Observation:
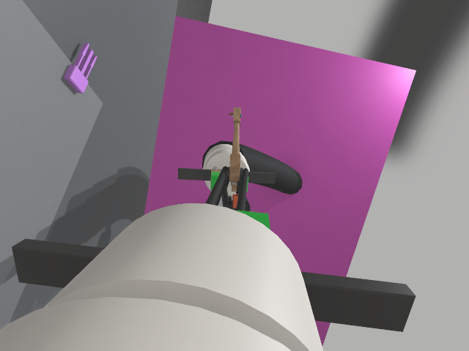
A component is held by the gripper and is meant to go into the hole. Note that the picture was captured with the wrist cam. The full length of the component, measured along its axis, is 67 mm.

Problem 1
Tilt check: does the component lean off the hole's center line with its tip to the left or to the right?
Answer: Right
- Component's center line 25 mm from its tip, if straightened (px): (236, 160)
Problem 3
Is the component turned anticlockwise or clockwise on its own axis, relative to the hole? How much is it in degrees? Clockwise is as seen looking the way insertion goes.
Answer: Hard to tell from this view: probably between 61.0° clockwise and 28.0° anticlockwise. I'd look again from closer, or from another side.
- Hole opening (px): (238, 195)
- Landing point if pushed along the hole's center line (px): (233, 195)
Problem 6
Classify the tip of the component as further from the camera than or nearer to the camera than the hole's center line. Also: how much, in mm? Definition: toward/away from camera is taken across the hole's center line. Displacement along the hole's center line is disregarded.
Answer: Can't tell exactly from this view: somewhere between 6.0 mm nearer and 8.0 mm further. I'd look again from closer, or from another side.
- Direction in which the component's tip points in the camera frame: [-0.04, 1.00, -0.08]
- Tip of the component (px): (234, 191)
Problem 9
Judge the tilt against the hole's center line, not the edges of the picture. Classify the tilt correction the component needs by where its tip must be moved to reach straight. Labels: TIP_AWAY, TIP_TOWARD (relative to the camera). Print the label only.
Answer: TIP_AWAY
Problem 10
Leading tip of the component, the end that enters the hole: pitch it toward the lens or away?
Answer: Away
